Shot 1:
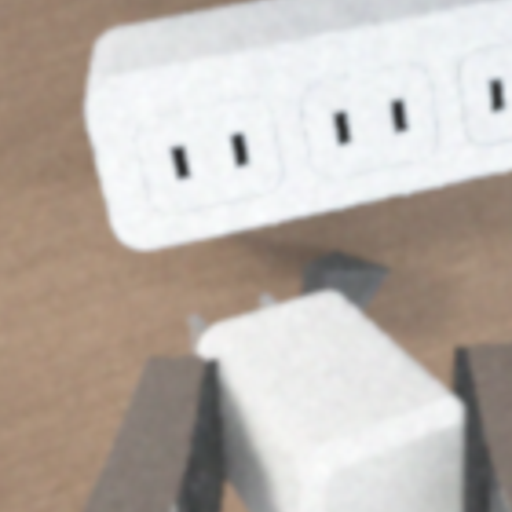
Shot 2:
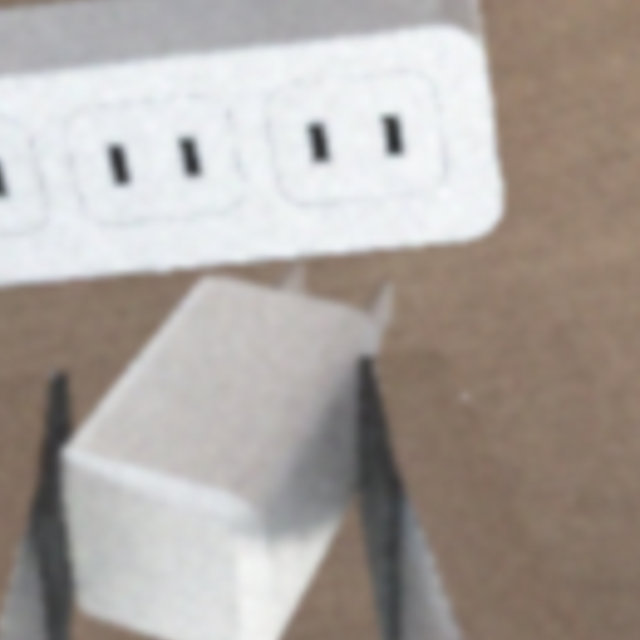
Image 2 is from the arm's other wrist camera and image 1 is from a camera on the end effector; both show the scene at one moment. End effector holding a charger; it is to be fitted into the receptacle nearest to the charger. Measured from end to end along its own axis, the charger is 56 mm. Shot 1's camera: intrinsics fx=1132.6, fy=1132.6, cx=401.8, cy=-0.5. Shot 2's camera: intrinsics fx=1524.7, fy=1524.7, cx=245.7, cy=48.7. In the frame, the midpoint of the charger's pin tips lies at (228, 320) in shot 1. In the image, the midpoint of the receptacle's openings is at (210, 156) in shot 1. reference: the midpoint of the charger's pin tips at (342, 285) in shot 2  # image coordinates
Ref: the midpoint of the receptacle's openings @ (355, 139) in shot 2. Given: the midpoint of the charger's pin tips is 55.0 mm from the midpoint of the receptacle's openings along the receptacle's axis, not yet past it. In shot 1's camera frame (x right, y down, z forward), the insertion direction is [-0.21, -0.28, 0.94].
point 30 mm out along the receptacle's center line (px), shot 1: (217, 221)
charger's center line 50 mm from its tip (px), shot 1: (374, 485)
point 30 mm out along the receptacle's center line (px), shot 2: (350, 229)
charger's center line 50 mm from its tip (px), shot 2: (177, 534)
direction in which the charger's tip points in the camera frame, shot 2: [0.41, -0.42, 0.81]
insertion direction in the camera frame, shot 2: [0.09, -0.40, 0.91]
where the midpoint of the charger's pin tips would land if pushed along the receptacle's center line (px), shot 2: (354, 108)
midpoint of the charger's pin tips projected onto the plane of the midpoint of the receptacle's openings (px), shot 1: (212, 181)
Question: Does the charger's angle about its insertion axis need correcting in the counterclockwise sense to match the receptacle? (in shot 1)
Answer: Yes.
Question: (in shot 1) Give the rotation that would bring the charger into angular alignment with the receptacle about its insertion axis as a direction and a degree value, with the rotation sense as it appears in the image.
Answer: anticlockwise 7.8 deg
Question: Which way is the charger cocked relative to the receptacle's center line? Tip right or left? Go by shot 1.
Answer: left
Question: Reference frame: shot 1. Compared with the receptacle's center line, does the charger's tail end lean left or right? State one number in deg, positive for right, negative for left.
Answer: 19.2
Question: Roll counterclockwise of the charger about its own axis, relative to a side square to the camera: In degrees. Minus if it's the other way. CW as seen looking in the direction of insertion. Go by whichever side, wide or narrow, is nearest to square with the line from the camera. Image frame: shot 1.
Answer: -32.1
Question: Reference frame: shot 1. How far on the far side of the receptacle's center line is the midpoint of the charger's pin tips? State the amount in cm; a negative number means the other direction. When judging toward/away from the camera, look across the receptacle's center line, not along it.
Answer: 0.6
